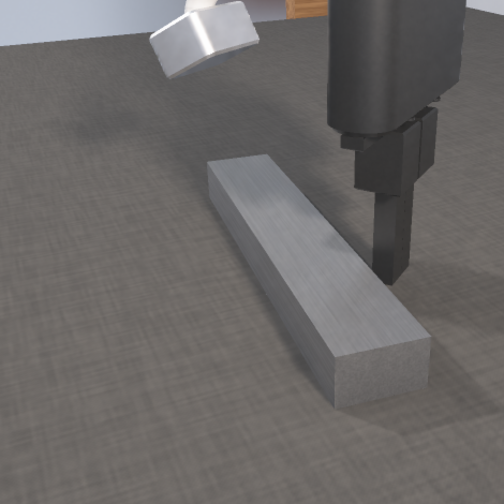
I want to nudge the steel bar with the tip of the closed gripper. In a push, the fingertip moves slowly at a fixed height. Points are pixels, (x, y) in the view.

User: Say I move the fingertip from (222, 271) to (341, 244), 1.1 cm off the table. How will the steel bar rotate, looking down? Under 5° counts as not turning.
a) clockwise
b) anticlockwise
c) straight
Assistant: b
